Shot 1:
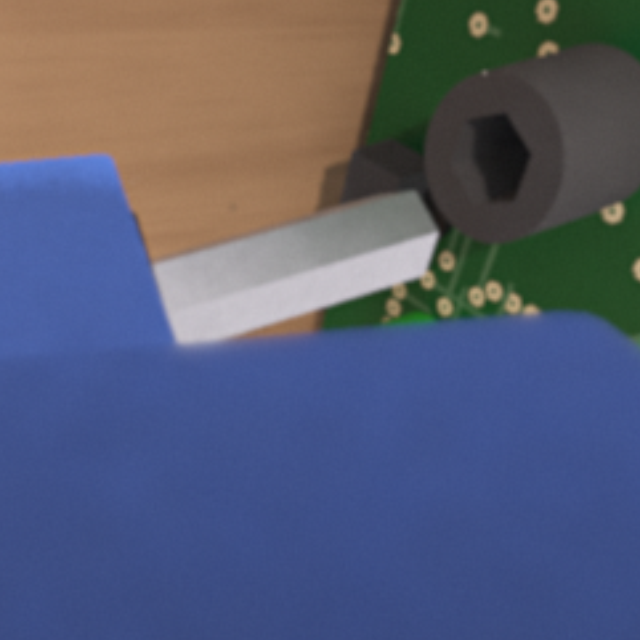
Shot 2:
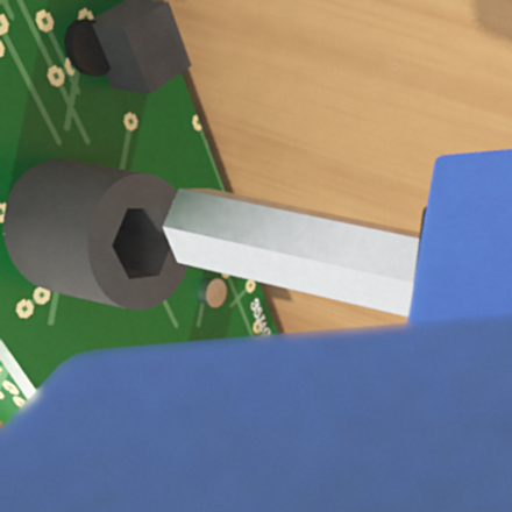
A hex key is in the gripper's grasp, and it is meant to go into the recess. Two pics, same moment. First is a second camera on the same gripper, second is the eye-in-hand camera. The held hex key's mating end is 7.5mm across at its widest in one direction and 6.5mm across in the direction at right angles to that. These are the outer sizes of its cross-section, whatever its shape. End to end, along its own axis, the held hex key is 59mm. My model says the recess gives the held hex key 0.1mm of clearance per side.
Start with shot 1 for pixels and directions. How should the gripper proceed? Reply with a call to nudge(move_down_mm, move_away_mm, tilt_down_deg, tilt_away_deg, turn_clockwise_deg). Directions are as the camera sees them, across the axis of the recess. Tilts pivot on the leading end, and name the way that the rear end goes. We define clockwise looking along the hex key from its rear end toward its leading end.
nudge(-3.4, -2.0, 1, 1, 0)
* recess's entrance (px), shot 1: [489, 160]
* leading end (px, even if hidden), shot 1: [405, 233]
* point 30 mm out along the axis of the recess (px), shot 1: [161, 262]
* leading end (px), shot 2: [189, 223]
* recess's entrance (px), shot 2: [143, 243]
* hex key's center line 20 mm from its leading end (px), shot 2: [384, 267]
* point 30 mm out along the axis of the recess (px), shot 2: [419, 299]
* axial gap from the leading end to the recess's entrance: 0.75 cm
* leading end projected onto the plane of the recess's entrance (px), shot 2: [122, 211]
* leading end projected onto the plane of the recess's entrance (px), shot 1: [479, 208]

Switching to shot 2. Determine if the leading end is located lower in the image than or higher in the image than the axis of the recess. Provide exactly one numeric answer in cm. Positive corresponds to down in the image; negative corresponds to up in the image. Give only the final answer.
-0.26

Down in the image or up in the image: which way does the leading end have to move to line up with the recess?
down

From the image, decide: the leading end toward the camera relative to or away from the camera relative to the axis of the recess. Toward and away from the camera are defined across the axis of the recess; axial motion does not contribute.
toward

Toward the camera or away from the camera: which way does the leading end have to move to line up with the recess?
away
